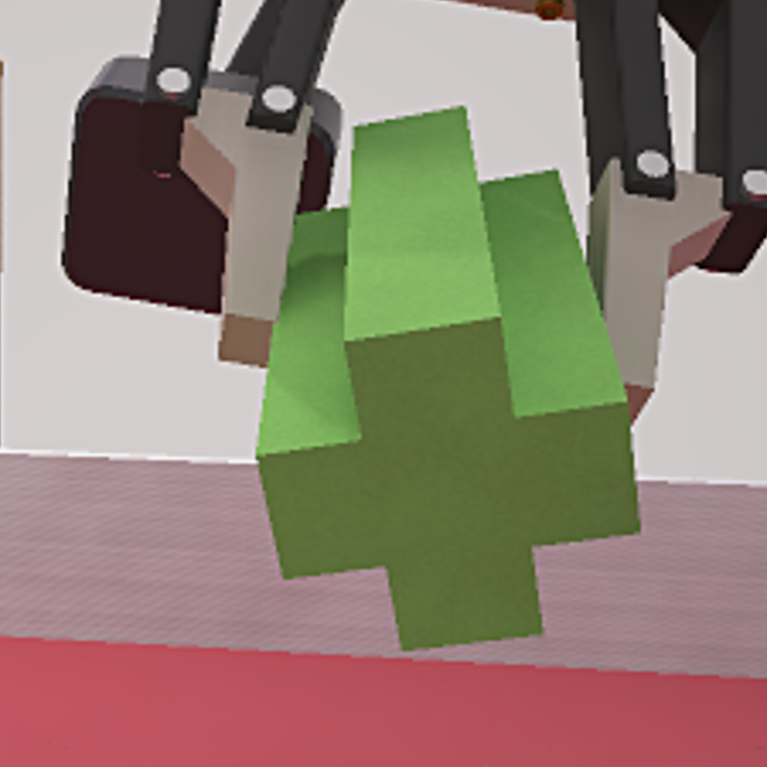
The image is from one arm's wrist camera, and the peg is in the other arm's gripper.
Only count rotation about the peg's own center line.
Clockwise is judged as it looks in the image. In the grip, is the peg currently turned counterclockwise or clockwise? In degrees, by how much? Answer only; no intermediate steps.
21° counterclockwise

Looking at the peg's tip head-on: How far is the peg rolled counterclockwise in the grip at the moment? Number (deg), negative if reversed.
21
